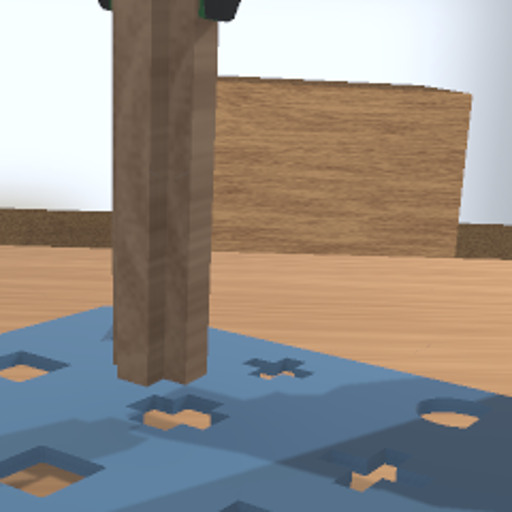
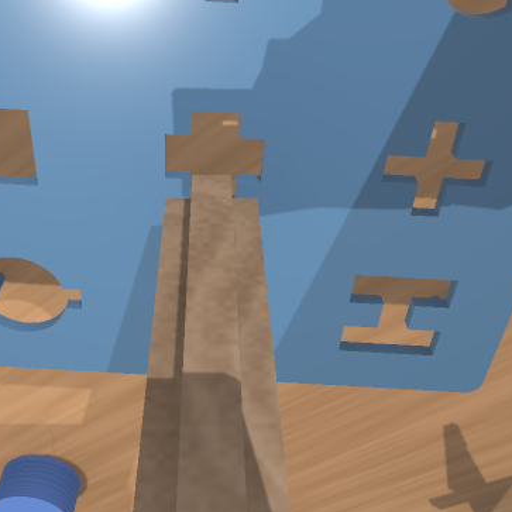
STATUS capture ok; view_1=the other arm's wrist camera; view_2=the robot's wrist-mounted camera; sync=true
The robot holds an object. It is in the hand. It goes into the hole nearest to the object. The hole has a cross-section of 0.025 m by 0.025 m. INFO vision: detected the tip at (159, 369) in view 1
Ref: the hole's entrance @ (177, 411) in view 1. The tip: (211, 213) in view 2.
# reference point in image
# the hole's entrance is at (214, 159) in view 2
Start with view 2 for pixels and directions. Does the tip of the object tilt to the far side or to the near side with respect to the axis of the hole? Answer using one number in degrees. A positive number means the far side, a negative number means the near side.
-3
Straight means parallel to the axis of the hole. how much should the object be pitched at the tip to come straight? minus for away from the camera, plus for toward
-3°
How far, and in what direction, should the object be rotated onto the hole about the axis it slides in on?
2 degrees clockwise
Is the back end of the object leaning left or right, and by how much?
Right, 2°
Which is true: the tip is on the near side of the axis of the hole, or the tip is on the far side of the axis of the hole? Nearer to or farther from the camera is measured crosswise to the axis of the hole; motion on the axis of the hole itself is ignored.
far side
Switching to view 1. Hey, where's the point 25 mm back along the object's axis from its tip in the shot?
(161, 271)
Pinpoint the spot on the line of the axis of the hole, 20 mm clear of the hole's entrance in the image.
(179, 336)
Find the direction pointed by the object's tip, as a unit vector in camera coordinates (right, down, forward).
[-0.05, 0.93, 0.37]
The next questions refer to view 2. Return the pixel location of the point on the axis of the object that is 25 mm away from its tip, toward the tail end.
(211, 280)
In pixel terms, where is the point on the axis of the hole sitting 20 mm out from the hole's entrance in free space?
(211, 198)
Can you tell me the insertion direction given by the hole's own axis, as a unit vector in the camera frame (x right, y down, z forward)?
[0.04, -0.58, 0.81]
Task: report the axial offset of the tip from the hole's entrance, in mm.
13
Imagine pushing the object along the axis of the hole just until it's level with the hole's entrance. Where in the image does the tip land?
(213, 187)
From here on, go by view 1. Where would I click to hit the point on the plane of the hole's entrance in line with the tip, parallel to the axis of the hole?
(158, 420)
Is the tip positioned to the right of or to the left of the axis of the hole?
left
